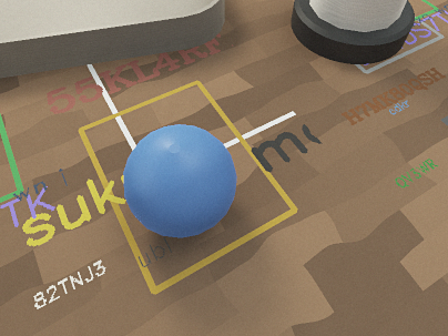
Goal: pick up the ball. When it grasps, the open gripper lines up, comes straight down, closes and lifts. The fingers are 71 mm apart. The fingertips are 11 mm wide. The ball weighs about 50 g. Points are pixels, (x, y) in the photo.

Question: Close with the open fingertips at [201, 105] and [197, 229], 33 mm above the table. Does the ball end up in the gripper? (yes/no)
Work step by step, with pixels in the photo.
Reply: Way in: clear.
The fingers overlap it by 21 mm from their tips.
Width at the pads: 51 mm
Once gripped, the pads press on it about 15° from head-on.
Weight: about 50 g
Center of mass: [180, 180], 9 mm horizontally from the middle of where it's gripped
The pads can hold that.
Answer: yes
